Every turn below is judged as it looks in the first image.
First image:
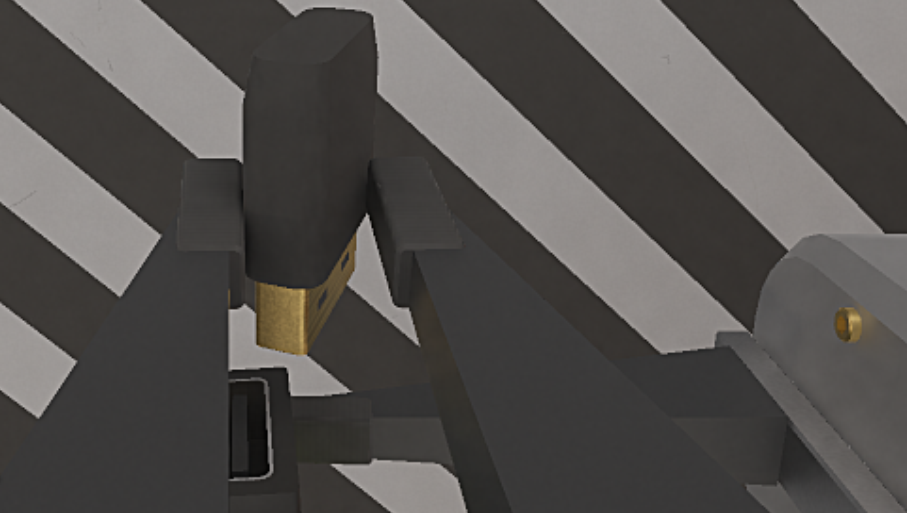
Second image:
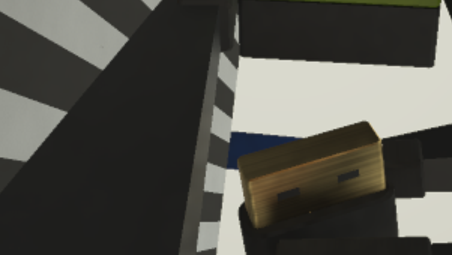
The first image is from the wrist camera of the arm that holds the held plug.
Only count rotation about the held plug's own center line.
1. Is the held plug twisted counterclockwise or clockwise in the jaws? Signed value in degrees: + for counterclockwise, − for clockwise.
-22

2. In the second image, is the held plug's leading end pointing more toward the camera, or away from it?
toward

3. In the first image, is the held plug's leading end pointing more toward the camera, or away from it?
away
